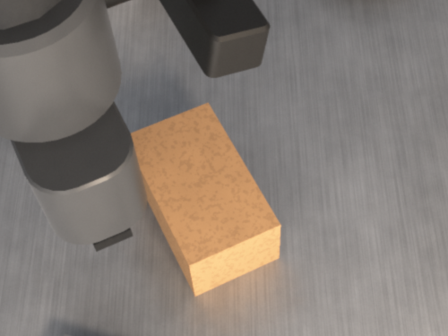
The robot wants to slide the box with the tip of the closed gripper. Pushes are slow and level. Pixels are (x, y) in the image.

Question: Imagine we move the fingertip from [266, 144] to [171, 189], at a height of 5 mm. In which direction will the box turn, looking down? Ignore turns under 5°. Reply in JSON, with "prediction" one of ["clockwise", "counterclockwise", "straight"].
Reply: {"prediction": "counterclockwise"}
